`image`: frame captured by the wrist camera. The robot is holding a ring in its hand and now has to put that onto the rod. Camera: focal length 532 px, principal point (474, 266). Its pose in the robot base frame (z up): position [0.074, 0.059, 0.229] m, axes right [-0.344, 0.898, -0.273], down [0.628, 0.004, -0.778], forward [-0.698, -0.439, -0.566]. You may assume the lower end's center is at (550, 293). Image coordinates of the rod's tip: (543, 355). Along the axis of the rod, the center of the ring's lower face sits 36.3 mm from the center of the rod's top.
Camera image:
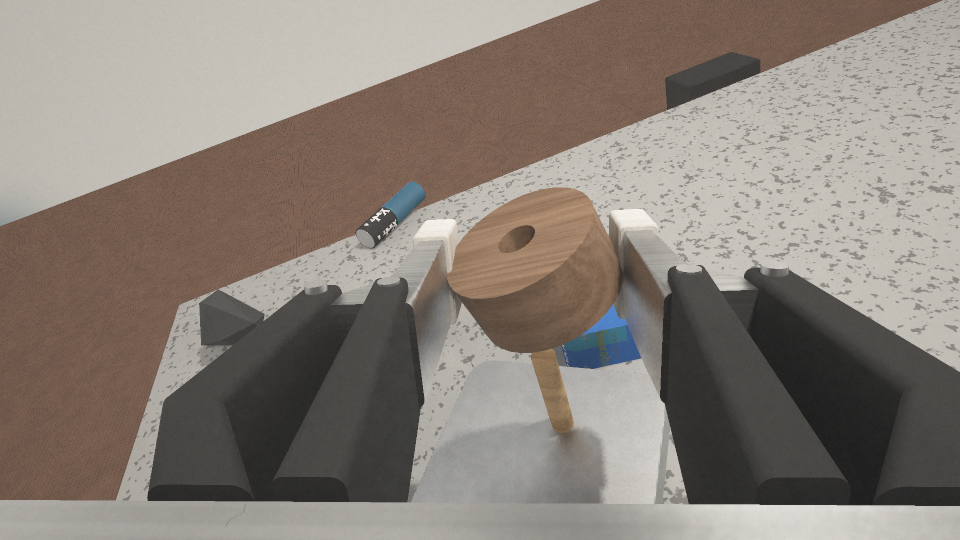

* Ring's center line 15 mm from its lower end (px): (526, 255)
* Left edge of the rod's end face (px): (530, 358)
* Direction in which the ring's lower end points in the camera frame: [0.49, 0.71, 0.50]
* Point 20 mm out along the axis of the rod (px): (530, 313)
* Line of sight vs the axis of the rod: 44°
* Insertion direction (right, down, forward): [0.27, 0.78, 0.57]
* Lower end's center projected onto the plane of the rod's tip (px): (571, 378)
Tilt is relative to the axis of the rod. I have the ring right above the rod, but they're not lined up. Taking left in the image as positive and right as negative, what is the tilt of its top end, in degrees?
14°
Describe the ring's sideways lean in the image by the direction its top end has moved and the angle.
Left, 14°
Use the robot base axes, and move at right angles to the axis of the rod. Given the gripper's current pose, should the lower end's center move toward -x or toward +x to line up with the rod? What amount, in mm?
-x, 8.4 mm
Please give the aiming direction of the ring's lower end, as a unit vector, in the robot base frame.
[-0.07, 0.22, -0.97]
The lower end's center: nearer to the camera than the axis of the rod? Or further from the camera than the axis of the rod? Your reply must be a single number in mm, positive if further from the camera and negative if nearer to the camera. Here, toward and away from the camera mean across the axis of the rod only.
-12.7
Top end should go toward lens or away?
toward
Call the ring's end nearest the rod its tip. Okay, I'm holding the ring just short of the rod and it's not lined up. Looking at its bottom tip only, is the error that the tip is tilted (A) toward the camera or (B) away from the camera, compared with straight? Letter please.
A
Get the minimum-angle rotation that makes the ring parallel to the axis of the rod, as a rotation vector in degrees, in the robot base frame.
[-13, -4, 0]
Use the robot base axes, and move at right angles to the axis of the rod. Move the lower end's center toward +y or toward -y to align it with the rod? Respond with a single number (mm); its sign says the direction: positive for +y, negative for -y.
-11.9
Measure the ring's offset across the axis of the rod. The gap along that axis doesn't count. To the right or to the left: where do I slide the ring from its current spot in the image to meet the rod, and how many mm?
To the left, 7.2 mm
